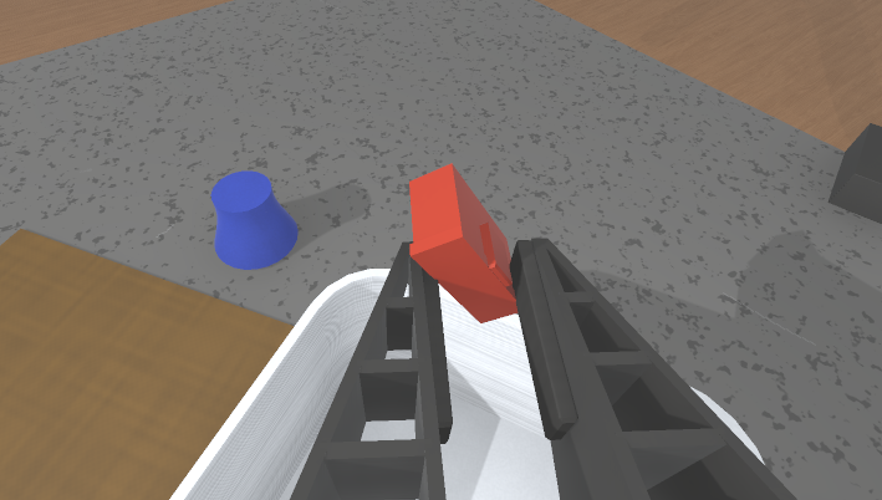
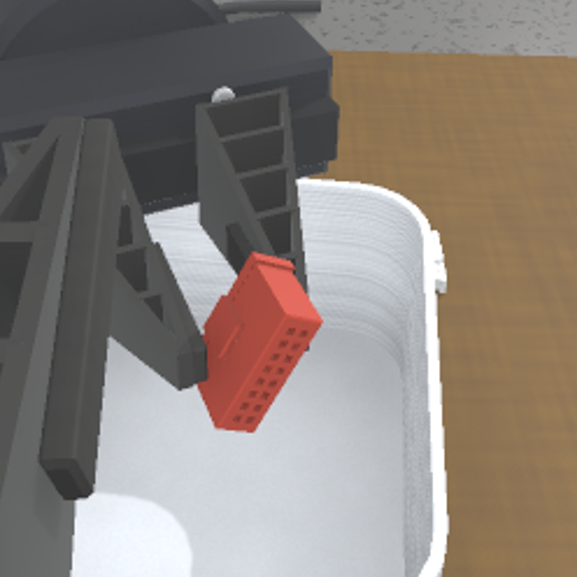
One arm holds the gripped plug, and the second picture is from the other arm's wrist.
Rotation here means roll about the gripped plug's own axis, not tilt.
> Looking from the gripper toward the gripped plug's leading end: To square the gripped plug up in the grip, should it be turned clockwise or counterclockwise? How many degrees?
clockwise, 31°
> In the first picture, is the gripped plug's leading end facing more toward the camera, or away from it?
away
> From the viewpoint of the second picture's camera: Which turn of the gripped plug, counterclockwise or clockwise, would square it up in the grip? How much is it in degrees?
counterclockwise, 31°
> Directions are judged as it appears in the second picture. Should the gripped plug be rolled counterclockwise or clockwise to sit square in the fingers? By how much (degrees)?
counterclockwise, 31°
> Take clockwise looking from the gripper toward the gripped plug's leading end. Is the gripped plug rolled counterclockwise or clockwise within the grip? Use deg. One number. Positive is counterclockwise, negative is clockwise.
31
